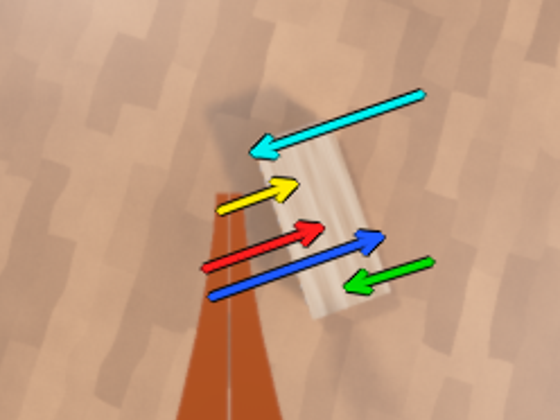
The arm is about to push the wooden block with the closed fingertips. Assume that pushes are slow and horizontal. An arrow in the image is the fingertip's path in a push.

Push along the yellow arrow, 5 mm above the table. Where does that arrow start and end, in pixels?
From (220, 210) to (293, 184)

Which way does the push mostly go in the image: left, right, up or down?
right

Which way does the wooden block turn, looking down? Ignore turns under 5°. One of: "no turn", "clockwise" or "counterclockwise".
clockwise
